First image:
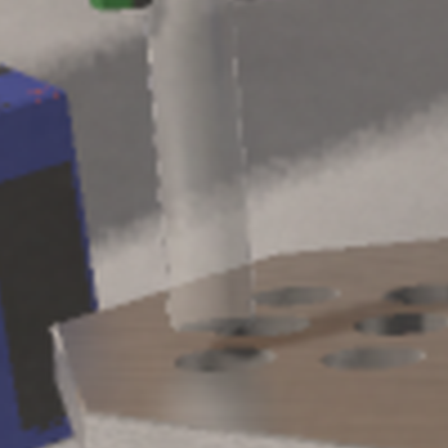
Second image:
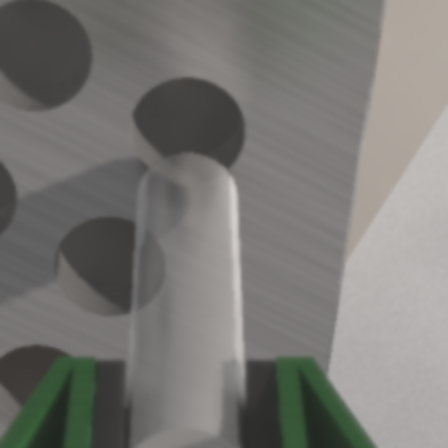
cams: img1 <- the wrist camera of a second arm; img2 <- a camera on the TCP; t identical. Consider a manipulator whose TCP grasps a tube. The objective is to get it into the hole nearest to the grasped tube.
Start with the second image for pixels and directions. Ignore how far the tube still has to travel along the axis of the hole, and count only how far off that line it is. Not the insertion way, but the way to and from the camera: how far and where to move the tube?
5.3 mm closer to the camera

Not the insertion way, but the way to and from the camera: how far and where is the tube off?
5.3 mm too far from the camera

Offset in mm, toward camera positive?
-5.3 mm

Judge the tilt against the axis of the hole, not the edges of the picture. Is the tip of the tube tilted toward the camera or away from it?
toward

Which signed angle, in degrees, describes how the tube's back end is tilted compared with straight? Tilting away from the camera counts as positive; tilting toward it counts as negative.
+3.1°

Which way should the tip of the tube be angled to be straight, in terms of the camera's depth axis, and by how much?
Away from the camera, 3.1°
